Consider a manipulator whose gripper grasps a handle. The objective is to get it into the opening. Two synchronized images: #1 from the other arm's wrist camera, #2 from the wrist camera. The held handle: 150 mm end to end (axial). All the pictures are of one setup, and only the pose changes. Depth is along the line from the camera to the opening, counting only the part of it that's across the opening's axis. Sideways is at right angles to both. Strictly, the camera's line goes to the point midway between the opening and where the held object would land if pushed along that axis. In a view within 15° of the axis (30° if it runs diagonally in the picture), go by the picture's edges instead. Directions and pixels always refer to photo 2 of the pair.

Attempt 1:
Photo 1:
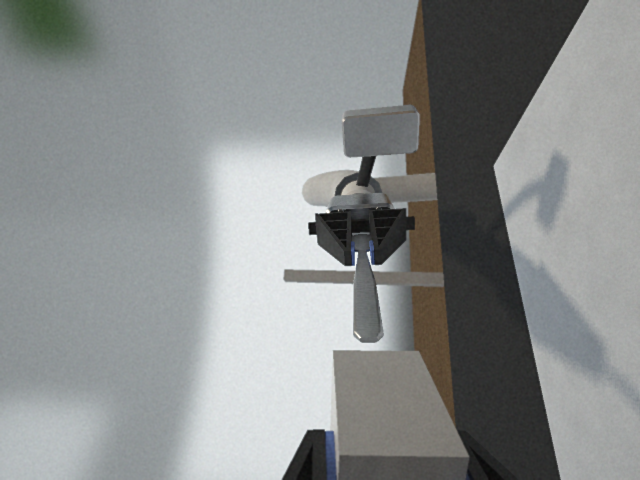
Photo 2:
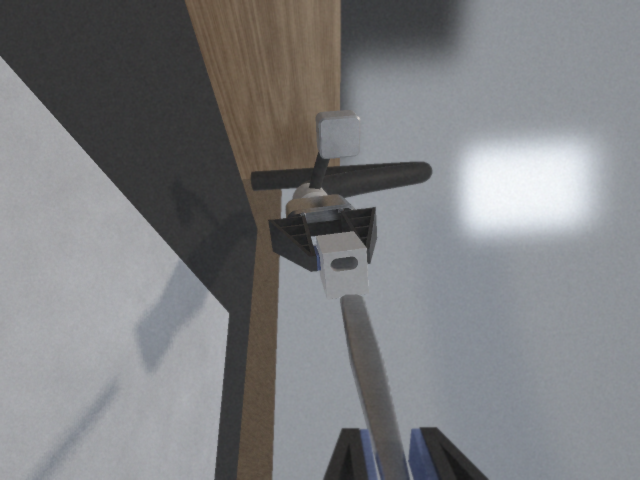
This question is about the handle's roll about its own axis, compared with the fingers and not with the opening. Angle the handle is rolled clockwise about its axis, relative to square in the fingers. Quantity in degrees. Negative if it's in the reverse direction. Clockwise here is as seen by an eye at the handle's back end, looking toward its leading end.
0
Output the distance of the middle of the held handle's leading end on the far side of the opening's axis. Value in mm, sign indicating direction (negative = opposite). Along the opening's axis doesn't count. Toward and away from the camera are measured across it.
6
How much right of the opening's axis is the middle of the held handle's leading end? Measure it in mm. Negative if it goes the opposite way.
-4

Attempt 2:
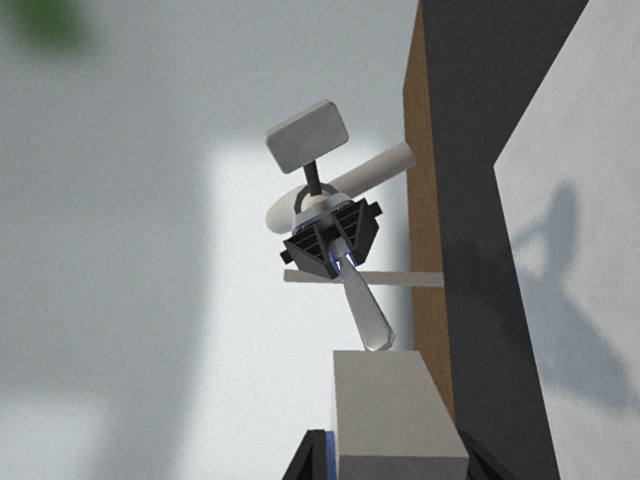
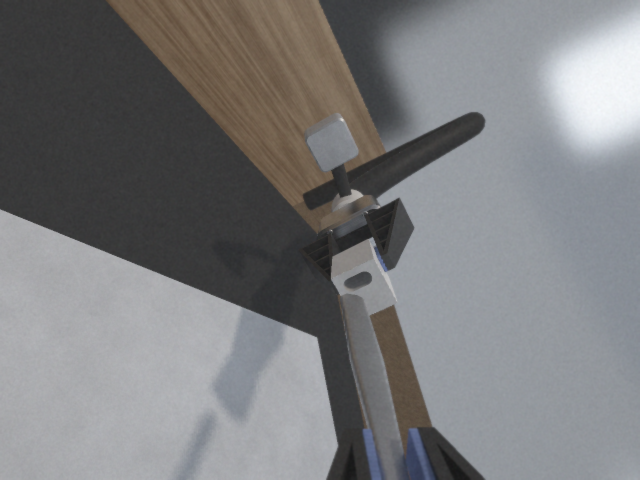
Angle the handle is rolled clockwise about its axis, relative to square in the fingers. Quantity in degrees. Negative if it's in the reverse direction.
10
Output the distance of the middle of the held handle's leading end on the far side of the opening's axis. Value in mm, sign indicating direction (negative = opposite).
2
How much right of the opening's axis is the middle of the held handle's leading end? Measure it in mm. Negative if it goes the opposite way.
-4

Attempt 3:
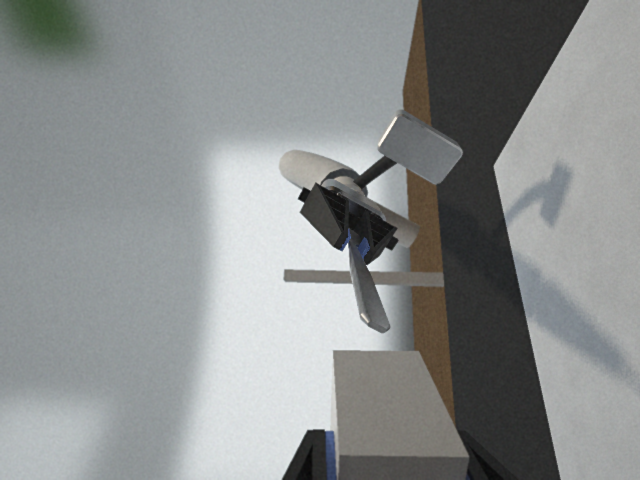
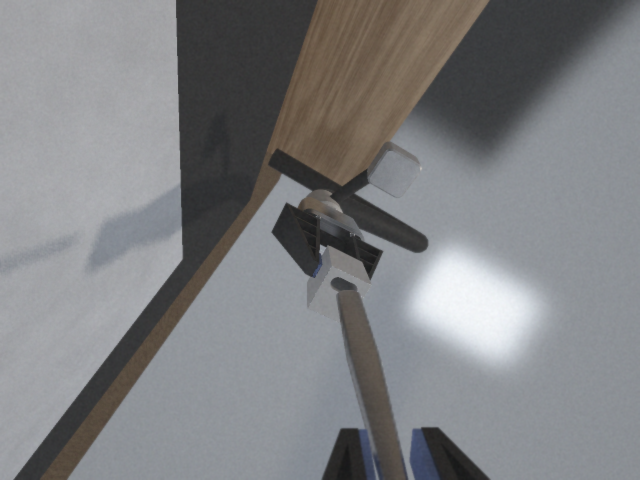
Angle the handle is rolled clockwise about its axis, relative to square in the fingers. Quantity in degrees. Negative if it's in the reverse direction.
0
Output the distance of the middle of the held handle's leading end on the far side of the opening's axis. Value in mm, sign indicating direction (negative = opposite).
-6
